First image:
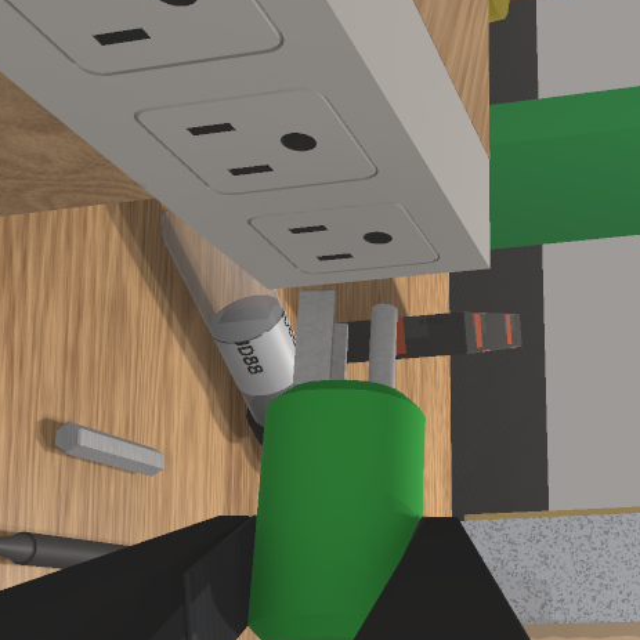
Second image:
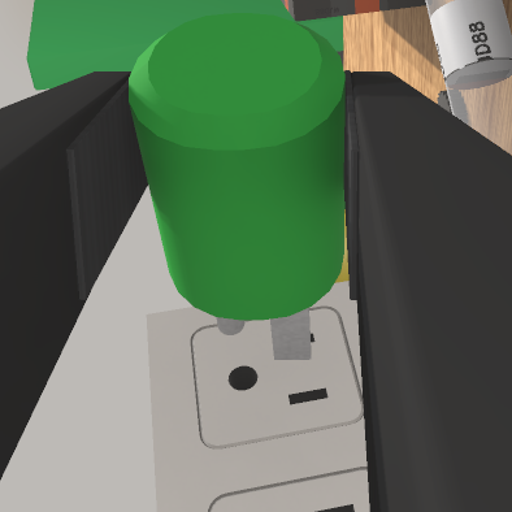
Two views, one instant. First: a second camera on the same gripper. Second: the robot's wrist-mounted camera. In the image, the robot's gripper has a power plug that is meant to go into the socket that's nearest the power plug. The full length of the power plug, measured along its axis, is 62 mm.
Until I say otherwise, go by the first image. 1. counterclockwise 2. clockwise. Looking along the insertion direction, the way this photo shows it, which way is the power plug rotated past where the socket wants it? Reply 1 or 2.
2
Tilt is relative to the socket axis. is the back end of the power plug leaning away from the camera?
no
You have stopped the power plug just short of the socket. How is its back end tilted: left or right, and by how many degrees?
Left, 2°
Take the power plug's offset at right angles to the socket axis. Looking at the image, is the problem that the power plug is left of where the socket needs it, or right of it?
It's right of it.
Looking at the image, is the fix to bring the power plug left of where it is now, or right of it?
The fix is to bring it left.
